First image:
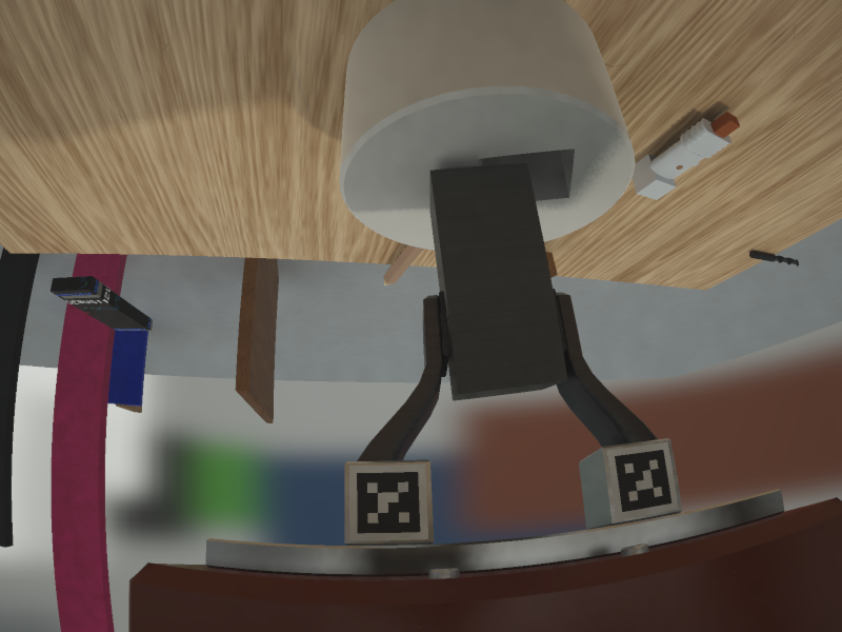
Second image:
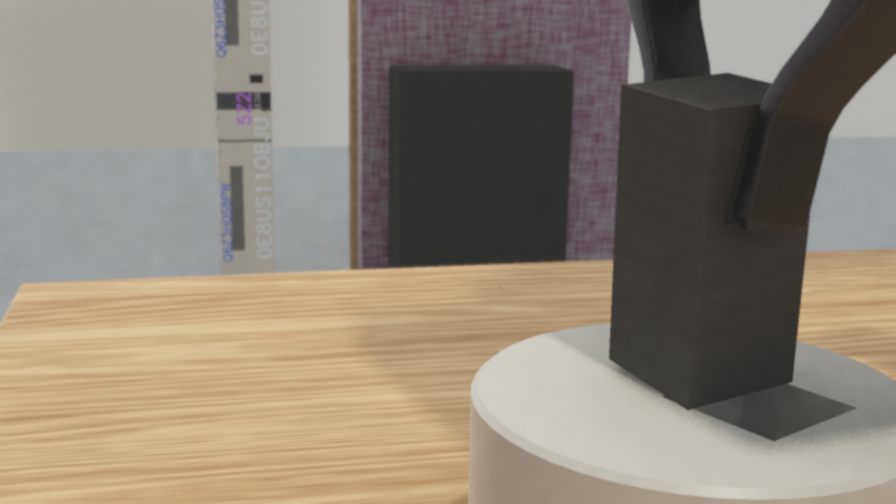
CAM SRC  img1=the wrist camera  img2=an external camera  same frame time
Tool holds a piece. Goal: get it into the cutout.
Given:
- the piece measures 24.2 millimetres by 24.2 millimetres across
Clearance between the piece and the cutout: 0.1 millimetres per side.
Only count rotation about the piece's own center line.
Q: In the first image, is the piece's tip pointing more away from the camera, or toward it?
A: Away
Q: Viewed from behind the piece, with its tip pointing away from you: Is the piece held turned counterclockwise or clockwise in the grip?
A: Counterclockwise
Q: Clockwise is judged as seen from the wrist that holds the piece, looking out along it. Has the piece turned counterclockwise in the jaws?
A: Yes
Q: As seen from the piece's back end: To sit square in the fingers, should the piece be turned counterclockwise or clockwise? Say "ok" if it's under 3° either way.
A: ok
